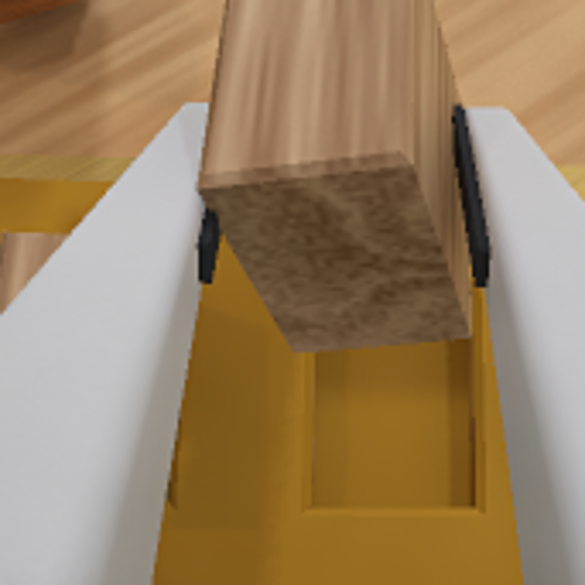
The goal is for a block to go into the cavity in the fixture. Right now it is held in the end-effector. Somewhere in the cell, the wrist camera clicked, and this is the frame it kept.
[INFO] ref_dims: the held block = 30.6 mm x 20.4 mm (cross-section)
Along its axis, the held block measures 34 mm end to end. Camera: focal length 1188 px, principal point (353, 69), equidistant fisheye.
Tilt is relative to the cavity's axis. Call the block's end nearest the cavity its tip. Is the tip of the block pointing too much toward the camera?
Yes

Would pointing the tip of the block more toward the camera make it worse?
Yes

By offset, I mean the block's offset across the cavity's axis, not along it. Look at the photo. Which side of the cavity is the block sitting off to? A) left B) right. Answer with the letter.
A

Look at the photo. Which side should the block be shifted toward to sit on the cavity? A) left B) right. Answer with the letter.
B

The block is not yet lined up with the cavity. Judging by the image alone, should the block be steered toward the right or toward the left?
Toward the right

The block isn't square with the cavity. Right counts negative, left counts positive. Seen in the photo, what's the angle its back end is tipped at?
17°

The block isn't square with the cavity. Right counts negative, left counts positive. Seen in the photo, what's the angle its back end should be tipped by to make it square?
-17°

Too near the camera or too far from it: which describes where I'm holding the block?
Too far from it.
